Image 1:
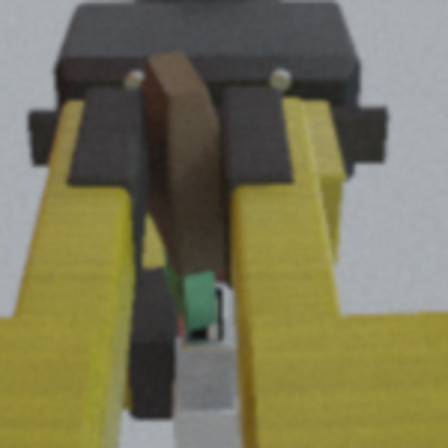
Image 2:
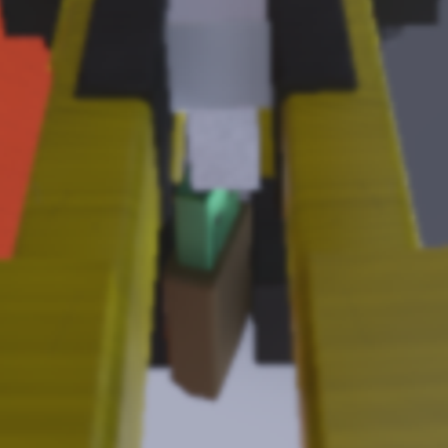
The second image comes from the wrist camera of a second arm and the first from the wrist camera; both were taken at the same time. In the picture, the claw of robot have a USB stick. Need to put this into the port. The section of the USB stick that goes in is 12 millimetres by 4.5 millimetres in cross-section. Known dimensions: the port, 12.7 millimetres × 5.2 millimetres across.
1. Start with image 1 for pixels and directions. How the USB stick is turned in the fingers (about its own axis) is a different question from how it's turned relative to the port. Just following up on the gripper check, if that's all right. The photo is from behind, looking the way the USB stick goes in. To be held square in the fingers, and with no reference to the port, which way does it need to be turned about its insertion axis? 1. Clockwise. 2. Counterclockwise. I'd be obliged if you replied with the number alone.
1

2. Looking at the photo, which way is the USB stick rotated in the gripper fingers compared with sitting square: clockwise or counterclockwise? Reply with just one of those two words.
counterclockwise

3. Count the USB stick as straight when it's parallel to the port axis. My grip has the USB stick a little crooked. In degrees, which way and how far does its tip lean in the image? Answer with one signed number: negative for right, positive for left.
-2°

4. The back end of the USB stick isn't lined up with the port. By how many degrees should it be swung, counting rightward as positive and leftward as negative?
+2°

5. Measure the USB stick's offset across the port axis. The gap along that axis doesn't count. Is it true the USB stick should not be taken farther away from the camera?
Yes

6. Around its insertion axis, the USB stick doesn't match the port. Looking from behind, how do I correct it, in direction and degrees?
Clockwise by 17°

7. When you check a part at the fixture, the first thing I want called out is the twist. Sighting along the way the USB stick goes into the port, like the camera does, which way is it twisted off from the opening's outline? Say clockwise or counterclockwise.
counterclockwise

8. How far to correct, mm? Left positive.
-2.5 mm

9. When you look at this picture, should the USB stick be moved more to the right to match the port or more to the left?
right
